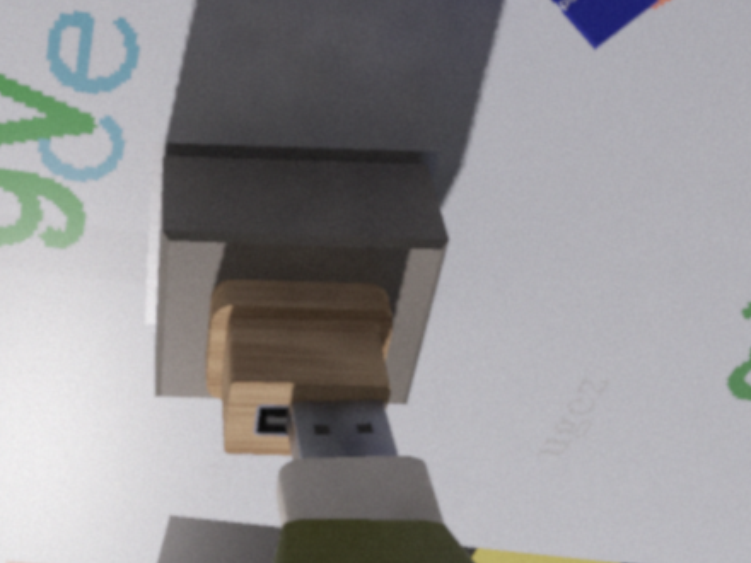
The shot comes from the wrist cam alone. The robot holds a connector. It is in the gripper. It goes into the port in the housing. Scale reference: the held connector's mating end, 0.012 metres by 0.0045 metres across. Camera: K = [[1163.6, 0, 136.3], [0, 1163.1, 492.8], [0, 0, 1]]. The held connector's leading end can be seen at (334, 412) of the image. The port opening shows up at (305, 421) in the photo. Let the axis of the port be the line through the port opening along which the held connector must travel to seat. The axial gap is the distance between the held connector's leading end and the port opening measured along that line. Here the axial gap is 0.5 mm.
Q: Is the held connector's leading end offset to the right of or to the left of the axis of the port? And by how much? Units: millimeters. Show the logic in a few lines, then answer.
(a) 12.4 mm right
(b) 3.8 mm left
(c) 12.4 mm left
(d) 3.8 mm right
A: Leading end at (334, 412), port at (305, 421)
Gap along the axis ≈ 0.5 mm
Pushed straight in, it lands at (333, 410)
Its miss has a component of 29.8 px right
Scale that way ≈ 7.91 px/mm
Offset = 29.8 / 7.91 = 3.8 mm
Answer: d
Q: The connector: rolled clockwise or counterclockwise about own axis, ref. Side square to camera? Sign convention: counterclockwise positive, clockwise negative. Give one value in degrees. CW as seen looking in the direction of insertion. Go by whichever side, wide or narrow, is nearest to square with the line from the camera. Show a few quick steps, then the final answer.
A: Across its leading end, its midline runs from (287, 414) to (381, 411)
Square to the camera, that would run from (287, 423) to (381, 401)
So it's rolled about 16° clockwise
Answer: -16
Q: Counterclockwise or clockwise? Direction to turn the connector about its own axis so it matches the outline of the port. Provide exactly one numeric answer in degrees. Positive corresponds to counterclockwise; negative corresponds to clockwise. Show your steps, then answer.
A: Across its leading end, its midline runs from (287, 414) to (381, 411)
Matched to the port, that would run from (287, 412) to (380, 412)
So it's rolled about 2° counterclockwise
Answer: -2
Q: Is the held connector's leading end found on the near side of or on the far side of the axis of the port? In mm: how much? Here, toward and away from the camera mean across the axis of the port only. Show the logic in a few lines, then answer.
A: Leading end at (334, 412), port at (305, 421)
Gap along the axis ≈ 0.5 mm
Pushed straight in, it lands at (333, 410)
Its miss has a component of 7.3 px to the near side
Scale that way ≈ 5.72 px/mm
Offset = 7.3 / 5.72 = 1.3 mm
Answer: near side, 1.3 mm
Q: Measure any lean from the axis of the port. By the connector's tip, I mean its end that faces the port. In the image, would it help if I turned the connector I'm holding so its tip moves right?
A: Yes
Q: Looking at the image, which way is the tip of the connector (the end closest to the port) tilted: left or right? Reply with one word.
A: left
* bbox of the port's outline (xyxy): [255, 406, 355, 436]
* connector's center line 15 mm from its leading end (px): (353, 495)
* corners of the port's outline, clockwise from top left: (259, 406), (355, 409), (349, 436), (255, 433)
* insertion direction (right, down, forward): [0.02, -0.72, 0.69]
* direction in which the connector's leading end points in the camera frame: [-0.04, -0.70, 0.71]
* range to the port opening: 15.2 cm
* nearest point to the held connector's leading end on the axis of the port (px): (305, 424)
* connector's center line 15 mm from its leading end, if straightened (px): (346, 498)
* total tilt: 3 degrees
